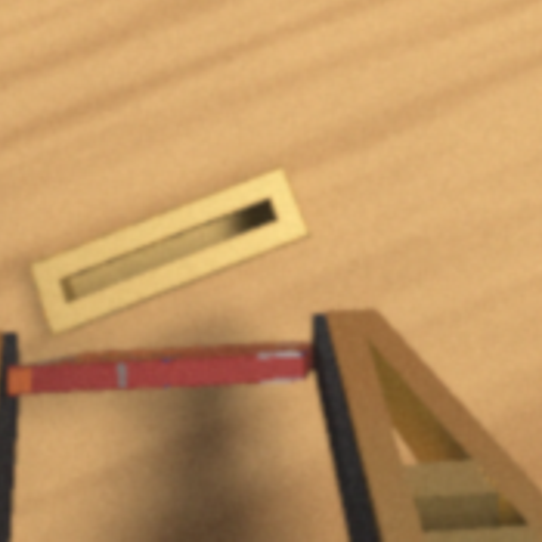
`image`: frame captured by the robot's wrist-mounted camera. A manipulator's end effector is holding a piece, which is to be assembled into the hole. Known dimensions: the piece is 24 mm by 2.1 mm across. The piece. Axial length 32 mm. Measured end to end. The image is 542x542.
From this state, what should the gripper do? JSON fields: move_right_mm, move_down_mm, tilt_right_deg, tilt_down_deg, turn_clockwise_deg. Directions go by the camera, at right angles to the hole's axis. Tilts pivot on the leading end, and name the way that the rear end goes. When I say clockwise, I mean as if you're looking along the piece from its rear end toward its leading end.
{"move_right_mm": -3.4, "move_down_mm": -10.4, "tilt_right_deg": 7, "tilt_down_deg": 1, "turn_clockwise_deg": -17}
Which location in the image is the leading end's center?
(202, 356)
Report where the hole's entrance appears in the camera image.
(169, 249)
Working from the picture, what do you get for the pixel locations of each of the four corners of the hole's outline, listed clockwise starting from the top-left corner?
(58, 279), (270, 196), (279, 220), (66, 304)
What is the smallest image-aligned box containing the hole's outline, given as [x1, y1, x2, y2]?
[58, 196, 279, 304]
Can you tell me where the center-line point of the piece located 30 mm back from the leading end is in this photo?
(156, 372)
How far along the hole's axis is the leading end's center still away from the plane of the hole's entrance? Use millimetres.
Hard to tell from nearly end-on: about 0 to 10 mm. A look from the side would settle it.
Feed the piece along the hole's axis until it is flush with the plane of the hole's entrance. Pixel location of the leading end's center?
(202, 354)
